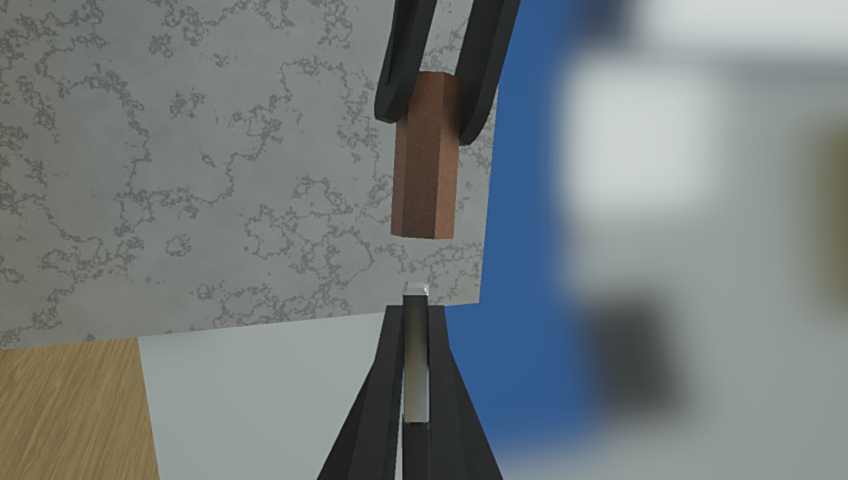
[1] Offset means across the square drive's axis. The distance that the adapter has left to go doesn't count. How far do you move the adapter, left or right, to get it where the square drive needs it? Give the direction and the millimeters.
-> 1 mm left

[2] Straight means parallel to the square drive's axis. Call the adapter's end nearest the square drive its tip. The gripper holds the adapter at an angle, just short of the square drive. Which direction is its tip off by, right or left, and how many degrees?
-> Left, 3 degrees

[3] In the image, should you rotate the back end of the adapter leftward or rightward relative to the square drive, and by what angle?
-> Leftward, 3°

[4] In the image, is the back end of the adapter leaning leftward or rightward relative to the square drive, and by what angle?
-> Rightward, 3°

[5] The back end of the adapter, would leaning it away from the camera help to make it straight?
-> No

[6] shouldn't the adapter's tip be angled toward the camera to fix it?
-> no

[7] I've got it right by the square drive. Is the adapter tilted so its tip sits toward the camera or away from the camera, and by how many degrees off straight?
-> Tip toward the camera, 14°
